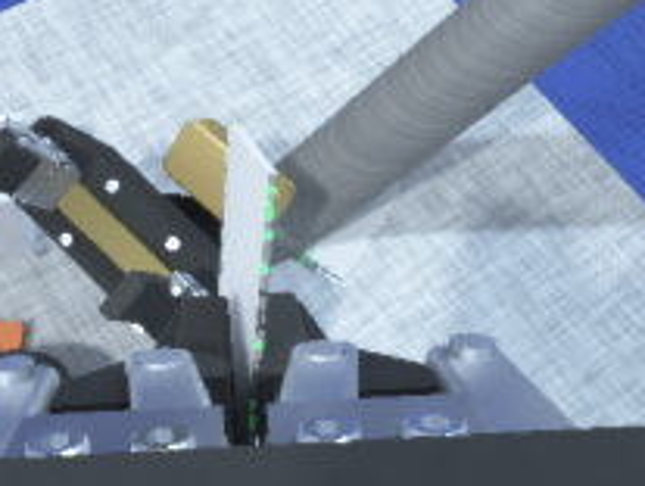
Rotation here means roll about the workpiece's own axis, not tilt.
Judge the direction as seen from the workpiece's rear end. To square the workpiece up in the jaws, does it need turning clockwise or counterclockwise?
counterclockwise
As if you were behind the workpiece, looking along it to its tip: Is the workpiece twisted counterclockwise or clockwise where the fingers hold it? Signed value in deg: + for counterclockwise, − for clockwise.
-7
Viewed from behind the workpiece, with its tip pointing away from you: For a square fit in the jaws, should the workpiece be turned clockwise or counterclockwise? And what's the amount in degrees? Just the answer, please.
counterclockwise, 7°
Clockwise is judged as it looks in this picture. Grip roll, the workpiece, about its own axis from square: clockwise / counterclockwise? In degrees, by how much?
clockwise, 7°
